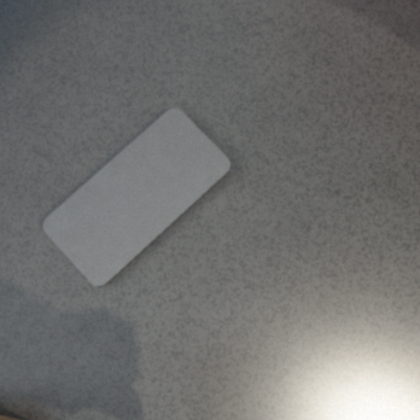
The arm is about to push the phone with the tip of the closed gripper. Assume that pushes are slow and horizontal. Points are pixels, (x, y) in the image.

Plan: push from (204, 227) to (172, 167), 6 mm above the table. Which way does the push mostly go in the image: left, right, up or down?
up

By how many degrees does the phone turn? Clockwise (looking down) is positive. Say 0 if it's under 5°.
-28
